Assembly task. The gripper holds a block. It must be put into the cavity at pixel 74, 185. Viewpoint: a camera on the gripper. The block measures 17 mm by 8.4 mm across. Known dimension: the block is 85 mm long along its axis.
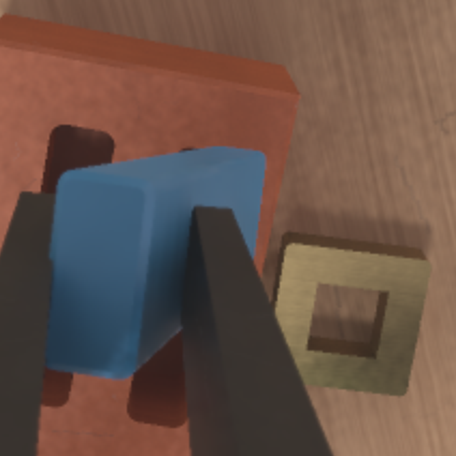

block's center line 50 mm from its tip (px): [171, 237]
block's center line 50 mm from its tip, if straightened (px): [255, 325]
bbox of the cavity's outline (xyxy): [32, 121, 117, 247]
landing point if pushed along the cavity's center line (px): [227, 179]

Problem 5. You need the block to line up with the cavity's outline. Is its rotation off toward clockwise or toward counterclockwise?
It's off toward counterclockwise.

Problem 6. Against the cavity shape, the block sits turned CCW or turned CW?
CCW
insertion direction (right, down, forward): [0.00, -0.27, 0.96]

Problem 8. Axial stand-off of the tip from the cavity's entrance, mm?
Hard to tell when looking along the axis: about 0 to 22 mm. A side view would help.
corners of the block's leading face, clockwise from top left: [215, 150], [262, 156], [249, 261], [202, 255]

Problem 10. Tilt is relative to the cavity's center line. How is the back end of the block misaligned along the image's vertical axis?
Tilted up
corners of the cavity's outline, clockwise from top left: [51, 121], [117, 133], [96, 247], [32, 236]
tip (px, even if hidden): [232, 205]

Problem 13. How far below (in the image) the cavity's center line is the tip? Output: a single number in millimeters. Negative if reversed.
-0.9

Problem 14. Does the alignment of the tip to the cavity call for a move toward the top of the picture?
no
